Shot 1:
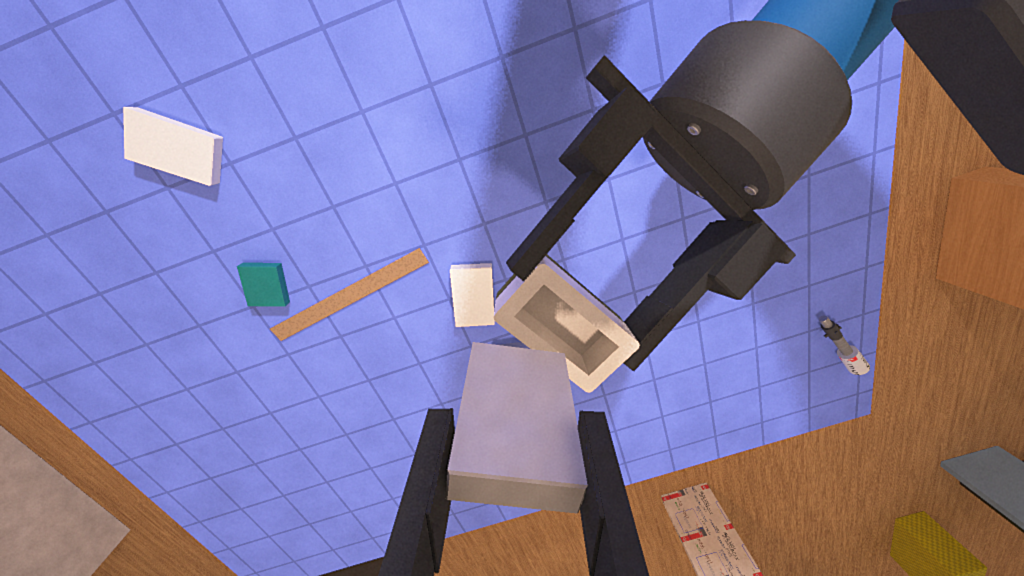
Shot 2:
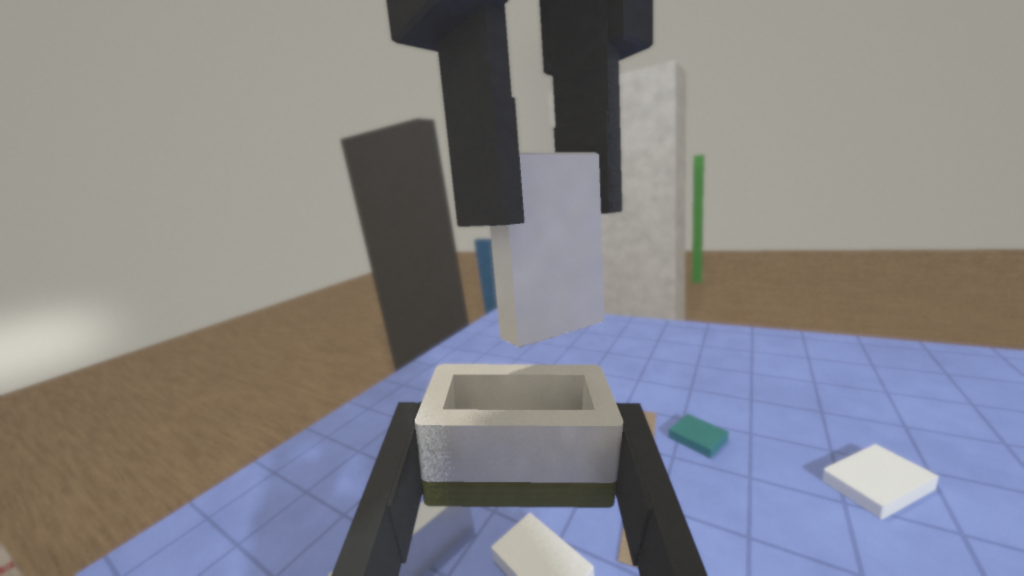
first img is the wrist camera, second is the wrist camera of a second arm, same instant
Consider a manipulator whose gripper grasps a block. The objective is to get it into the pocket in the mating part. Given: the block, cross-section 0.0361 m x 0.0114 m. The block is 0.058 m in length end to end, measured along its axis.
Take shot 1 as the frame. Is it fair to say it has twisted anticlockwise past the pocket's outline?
Yes
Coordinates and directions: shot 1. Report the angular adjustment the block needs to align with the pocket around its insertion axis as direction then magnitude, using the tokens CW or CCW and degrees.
CW 33
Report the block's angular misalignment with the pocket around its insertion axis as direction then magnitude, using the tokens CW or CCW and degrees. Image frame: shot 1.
CCW 33
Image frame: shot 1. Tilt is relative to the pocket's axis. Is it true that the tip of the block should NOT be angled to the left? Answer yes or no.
no
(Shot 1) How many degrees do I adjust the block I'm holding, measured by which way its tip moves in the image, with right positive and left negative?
-2°
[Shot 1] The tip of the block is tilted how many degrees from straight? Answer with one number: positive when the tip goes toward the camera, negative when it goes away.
+8°
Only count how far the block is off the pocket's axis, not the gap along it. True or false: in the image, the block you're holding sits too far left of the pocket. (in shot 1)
True
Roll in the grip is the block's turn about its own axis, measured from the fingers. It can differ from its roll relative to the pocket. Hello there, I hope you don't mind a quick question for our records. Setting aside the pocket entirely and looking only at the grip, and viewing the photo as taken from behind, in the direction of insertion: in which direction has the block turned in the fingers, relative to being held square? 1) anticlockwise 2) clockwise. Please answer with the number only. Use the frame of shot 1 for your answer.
2
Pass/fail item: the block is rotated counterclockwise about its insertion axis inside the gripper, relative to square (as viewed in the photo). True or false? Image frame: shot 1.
False
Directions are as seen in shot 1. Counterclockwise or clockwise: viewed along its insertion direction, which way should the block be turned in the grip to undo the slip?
It should be turned counterclockwise in the grip.
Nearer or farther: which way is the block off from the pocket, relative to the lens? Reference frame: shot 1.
Farther
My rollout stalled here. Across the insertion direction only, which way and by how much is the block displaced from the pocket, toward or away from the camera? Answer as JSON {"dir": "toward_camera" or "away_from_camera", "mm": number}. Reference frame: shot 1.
{"dir": "away_from_camera", "mm": 2}
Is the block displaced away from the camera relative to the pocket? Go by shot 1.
Yes
